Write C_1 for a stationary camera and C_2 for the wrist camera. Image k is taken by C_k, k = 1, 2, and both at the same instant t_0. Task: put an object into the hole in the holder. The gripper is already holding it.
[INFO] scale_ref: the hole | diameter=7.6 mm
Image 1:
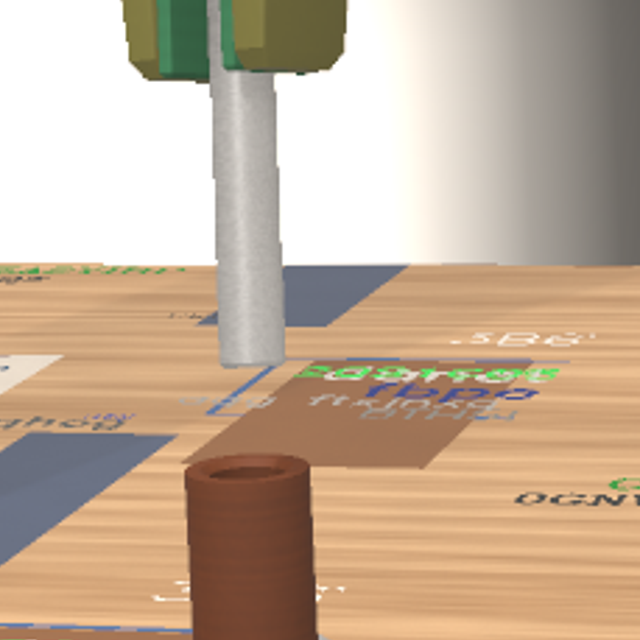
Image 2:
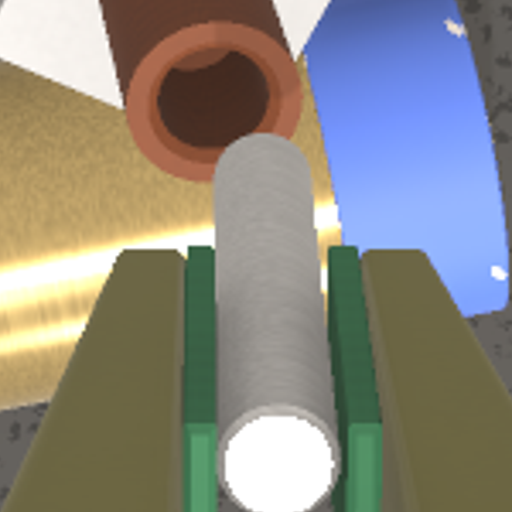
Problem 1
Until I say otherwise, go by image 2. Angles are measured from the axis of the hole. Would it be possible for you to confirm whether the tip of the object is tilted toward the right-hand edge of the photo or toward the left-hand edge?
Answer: It is tilted toward the right-hand edge.
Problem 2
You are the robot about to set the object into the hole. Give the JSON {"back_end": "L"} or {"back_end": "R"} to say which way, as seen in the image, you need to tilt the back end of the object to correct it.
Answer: {"back_end": "R"}
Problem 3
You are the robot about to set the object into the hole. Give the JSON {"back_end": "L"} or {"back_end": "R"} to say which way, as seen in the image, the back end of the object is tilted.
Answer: {"back_end": "L"}
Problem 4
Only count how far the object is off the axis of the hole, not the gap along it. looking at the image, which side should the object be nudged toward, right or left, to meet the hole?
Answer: left
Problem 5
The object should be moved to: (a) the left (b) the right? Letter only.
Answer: a
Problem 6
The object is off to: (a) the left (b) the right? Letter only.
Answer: b
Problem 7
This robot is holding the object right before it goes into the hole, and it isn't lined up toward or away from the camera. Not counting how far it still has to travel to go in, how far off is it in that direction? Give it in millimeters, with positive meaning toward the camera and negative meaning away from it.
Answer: -1.0 mm
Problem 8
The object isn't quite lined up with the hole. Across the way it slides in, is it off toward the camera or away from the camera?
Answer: away
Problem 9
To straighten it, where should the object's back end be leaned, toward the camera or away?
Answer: It should be leaned away from the camera.
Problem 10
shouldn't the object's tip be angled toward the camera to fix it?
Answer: yes
